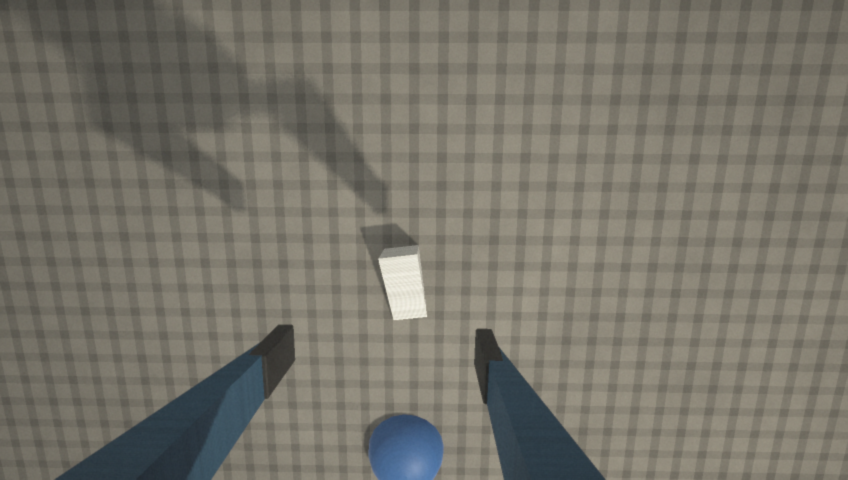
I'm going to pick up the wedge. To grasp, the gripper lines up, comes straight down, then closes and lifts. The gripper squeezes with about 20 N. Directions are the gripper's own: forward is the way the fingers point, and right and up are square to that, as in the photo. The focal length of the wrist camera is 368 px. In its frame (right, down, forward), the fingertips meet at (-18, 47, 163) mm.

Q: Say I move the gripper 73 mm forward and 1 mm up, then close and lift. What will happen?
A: The fingers miss it, and close on air.

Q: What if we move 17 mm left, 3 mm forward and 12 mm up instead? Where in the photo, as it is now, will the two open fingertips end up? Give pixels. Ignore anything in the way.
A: (258, 314) and (437, 318)

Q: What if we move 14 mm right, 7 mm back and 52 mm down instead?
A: (325, 457) and (502, 462)

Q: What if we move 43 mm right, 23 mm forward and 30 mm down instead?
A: (395, 377) and (549, 381)

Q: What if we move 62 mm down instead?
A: (301, 463) and (469, 467)

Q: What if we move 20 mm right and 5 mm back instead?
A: (335, 348) and (521, 352)

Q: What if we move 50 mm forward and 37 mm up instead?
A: (323, 240) and (466, 242)

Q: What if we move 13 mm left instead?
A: (266, 342) and (445, 346)

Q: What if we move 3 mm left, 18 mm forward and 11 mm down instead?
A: (302, 346) and (462, 350)
